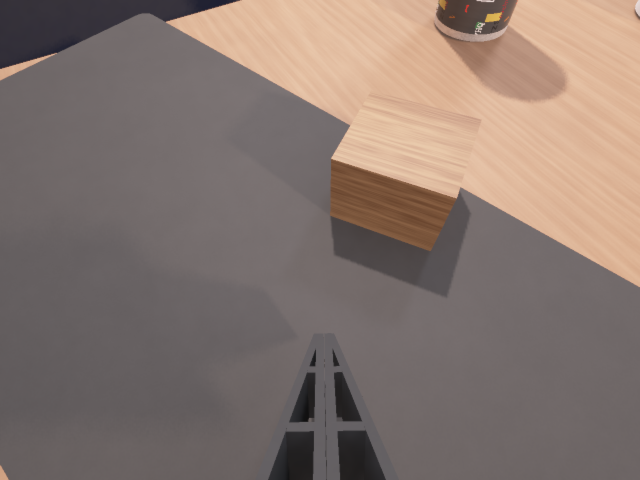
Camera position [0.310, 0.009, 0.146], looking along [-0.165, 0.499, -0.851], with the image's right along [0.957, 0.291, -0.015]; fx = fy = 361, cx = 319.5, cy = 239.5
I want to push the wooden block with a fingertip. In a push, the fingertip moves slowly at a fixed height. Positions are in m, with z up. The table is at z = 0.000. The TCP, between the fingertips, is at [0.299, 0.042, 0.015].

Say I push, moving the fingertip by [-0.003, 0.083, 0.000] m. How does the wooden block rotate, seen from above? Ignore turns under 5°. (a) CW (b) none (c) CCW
a

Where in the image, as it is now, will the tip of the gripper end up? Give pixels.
[367, 179]

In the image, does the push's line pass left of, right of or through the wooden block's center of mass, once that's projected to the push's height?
Left of it
